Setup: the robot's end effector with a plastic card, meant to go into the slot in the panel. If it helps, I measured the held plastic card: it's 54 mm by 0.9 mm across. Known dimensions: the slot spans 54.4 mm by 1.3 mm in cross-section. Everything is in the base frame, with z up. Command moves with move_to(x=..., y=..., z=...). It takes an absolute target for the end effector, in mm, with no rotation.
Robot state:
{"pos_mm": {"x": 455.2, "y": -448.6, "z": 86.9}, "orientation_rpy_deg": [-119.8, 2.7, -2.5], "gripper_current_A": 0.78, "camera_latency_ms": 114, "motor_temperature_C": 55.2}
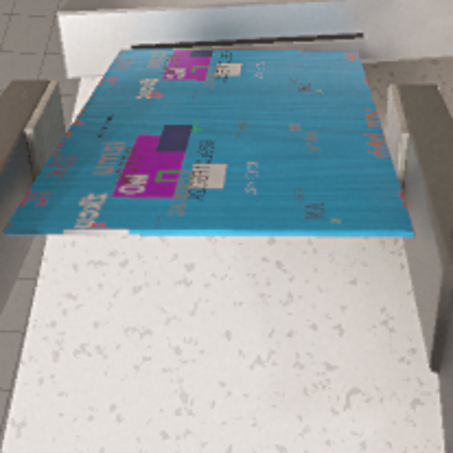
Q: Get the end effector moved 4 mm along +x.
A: move_to(x=459.2, y=-448.6, z=86.9)
